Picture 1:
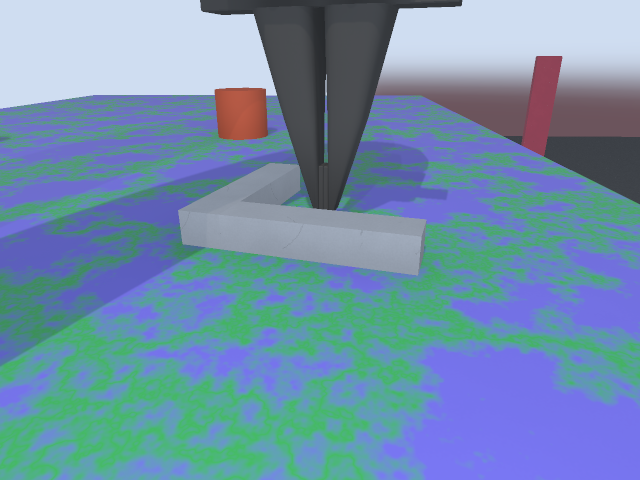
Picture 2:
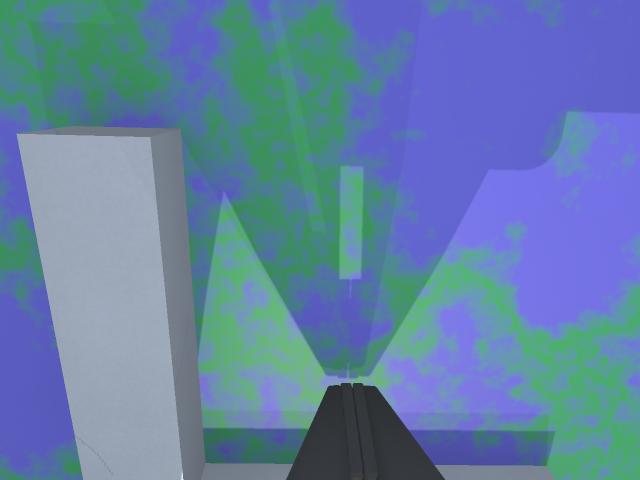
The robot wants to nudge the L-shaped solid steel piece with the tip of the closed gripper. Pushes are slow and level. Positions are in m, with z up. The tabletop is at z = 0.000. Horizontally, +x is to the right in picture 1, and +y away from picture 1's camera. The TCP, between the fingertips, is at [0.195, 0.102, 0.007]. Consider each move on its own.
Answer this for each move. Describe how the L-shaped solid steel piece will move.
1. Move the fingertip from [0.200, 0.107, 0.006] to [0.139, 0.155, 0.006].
It slides, and turns counterclockwise by about 25° (seen from above).
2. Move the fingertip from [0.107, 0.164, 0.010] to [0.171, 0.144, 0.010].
It slides, and turns clockwise by about 20° (seen from above).
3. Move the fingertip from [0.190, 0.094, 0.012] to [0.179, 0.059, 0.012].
It slides, and turns clockwise by about 10° (seen from above).
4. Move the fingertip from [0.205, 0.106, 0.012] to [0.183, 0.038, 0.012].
It slides, and turns clockwise by about 25° (seen from above).
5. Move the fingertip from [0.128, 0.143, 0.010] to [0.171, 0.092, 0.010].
It slides along with almost no turn.
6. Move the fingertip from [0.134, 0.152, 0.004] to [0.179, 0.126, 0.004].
It slides, and turns clockwise by about 25° (seen from above).
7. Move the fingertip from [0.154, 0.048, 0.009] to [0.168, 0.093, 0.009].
It slides along with almost no turn.
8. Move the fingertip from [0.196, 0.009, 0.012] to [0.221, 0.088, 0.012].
It slides, and turns counterclockwise by about 30° (seen from above).
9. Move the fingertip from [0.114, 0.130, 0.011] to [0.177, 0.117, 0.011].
It slides, and turns clockwise by about 20° (seen from above).
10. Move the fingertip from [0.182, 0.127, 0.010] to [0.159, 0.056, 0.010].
It slides along with almost no turn.
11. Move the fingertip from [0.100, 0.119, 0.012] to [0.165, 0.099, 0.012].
It slides along with almost no turn.
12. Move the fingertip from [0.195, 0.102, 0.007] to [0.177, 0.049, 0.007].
It slides, and turns clockwise by about 15° (seen from above).
